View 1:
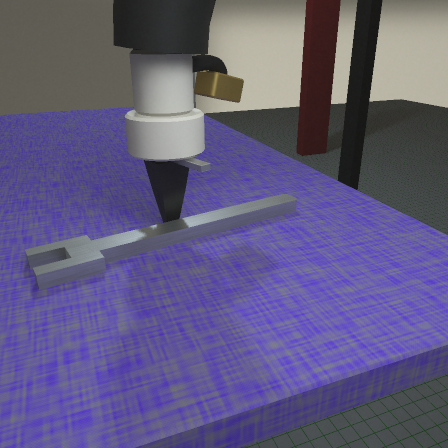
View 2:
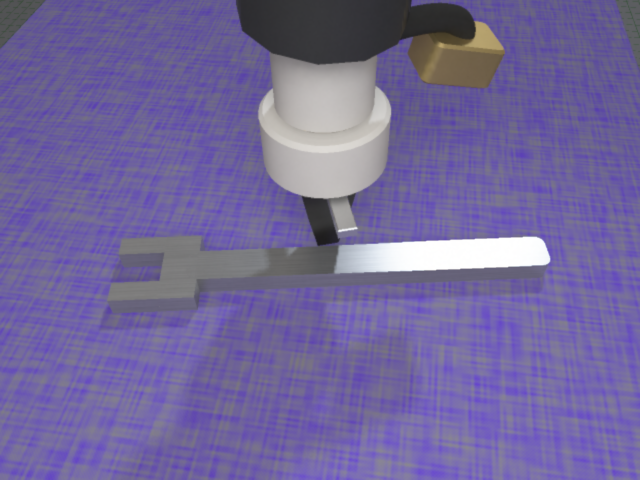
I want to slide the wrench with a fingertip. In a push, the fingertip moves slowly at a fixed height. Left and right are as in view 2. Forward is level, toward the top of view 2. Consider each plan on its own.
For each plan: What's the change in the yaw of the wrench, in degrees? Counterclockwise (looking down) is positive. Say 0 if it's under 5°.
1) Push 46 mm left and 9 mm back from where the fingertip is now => 0
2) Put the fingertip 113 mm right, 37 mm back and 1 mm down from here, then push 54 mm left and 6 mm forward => 0
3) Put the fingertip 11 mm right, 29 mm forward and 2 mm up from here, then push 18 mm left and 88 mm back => -19
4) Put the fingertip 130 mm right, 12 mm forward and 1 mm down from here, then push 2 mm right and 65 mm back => -15
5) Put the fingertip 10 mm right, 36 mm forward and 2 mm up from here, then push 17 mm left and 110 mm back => -27
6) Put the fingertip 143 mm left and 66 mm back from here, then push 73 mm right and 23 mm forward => 0
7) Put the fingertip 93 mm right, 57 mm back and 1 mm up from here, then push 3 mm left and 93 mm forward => 23
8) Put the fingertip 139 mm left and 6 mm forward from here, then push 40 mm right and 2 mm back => 0
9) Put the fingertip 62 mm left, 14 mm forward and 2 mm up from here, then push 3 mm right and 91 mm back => 26
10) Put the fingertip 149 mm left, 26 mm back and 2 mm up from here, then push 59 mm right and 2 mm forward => 0
